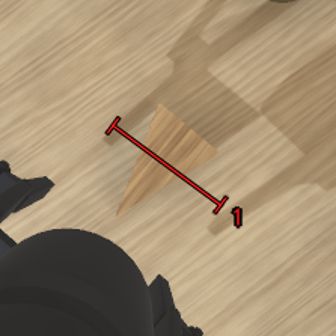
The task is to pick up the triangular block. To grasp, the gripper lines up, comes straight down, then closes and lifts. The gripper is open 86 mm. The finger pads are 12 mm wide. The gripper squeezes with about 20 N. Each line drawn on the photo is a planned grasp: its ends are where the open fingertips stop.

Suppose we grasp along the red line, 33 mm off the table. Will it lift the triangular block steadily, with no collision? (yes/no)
no
